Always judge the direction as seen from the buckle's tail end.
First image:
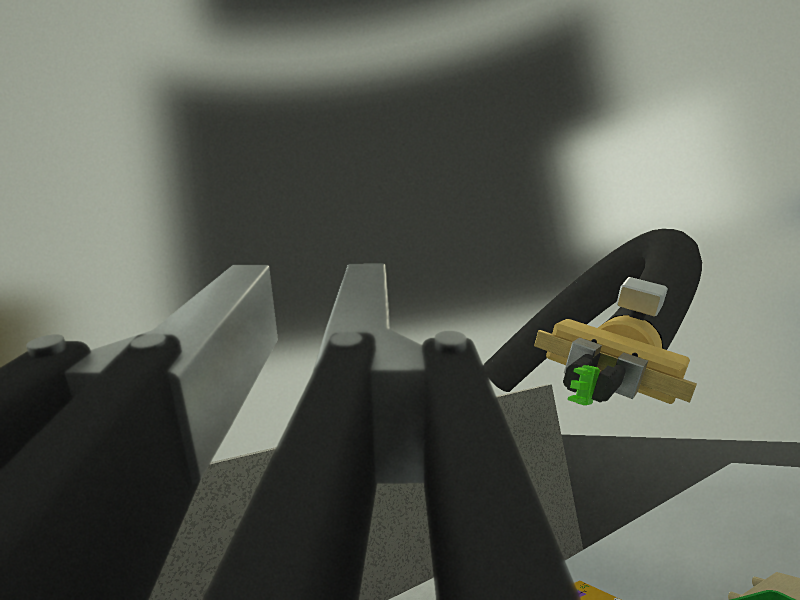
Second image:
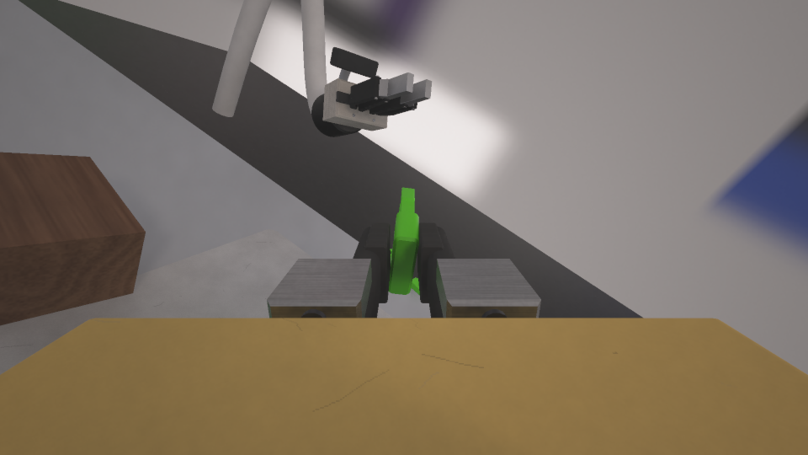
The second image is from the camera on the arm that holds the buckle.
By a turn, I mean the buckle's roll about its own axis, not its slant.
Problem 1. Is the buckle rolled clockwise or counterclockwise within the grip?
Clockwise
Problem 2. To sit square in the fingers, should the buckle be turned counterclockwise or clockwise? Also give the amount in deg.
7° counterclockwise
